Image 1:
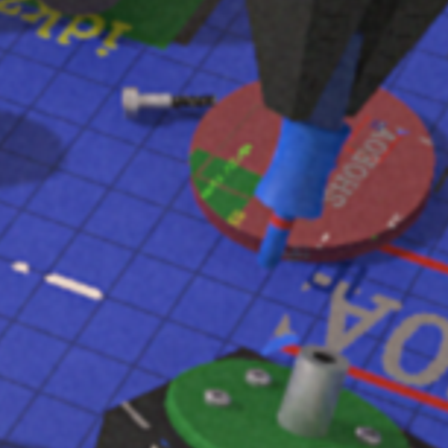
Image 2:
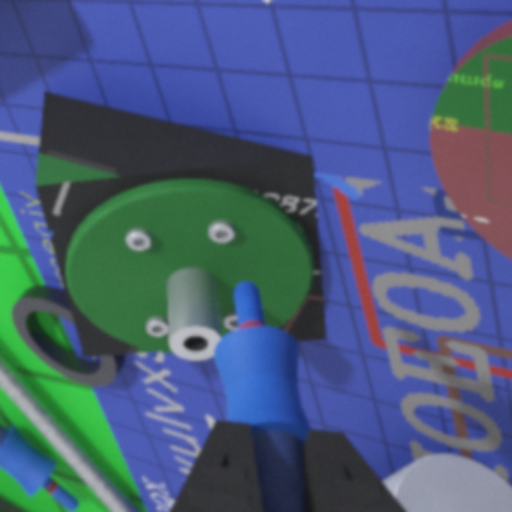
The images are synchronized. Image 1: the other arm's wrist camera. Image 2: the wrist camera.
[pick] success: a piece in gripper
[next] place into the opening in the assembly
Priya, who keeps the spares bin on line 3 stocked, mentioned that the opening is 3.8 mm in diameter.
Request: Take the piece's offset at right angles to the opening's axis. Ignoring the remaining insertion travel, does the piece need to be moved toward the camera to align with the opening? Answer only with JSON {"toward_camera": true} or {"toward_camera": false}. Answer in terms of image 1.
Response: {"toward_camera": true}

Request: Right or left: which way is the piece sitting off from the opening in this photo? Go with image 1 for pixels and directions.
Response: left

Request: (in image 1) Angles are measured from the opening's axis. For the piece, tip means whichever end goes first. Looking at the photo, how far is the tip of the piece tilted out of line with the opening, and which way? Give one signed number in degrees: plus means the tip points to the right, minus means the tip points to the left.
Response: -2°

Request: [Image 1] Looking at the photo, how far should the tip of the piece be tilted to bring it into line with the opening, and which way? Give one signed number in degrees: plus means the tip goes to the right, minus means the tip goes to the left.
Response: 2°

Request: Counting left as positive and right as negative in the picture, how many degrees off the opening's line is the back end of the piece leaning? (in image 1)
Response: -2°
